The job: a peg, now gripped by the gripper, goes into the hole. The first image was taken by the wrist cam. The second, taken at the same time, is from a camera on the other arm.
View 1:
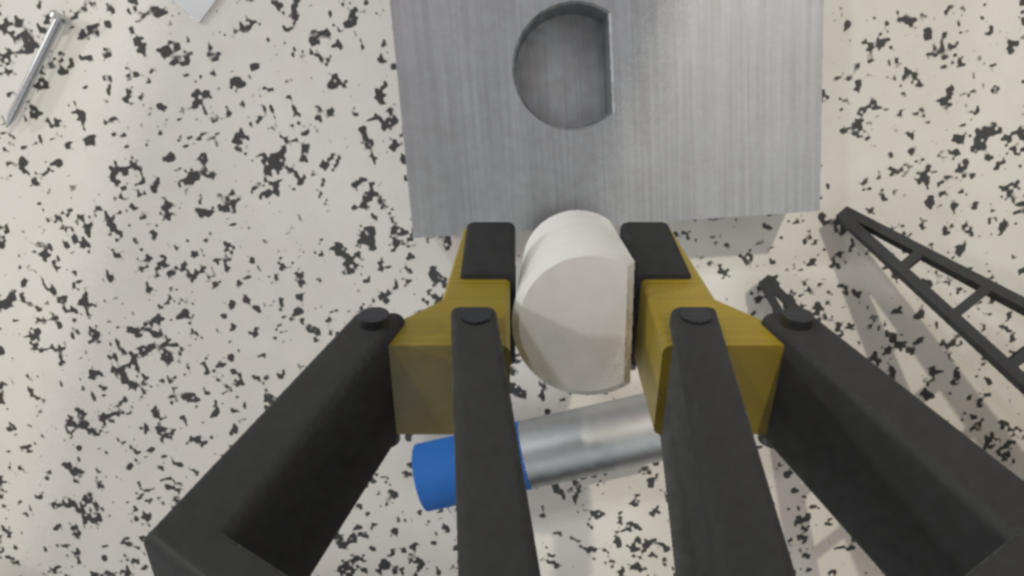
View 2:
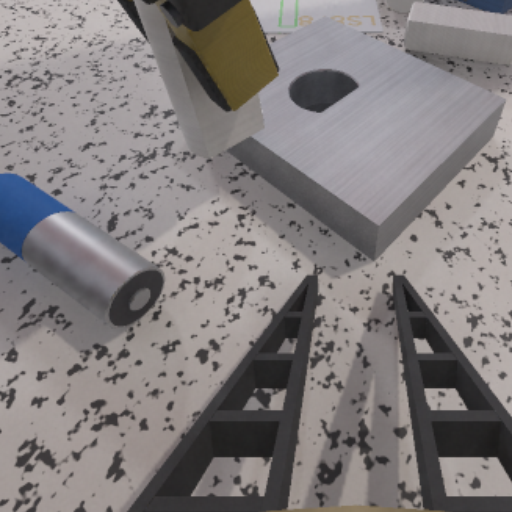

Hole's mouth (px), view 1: (574, 66)
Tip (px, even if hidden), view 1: (576, 263)
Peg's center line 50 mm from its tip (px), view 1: (587, 318)
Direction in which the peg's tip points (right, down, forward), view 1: [0.05, -0.22, 0.98]
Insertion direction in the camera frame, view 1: [0.02, -0.22, 0.98]
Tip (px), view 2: (226, 135)
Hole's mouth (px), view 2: (324, 89)
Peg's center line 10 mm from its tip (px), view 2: (219, 110)
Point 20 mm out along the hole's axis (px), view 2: (323, 43)
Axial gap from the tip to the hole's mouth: 4.6 mm
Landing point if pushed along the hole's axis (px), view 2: (229, 145)
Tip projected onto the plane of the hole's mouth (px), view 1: (575, 259)

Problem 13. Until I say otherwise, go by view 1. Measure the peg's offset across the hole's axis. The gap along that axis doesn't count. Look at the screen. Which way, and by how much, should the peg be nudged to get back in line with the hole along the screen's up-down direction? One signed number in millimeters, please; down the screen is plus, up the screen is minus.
-44.4 mm

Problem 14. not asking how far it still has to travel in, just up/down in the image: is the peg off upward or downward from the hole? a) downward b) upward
a

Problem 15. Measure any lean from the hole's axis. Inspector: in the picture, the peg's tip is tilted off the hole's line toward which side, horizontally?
Right

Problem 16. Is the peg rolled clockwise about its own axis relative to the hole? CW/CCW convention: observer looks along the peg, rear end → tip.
Yes

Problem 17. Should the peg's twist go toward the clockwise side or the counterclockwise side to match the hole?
counterclockwise

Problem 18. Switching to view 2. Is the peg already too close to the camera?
Yes

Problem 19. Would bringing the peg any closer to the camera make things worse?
Yes
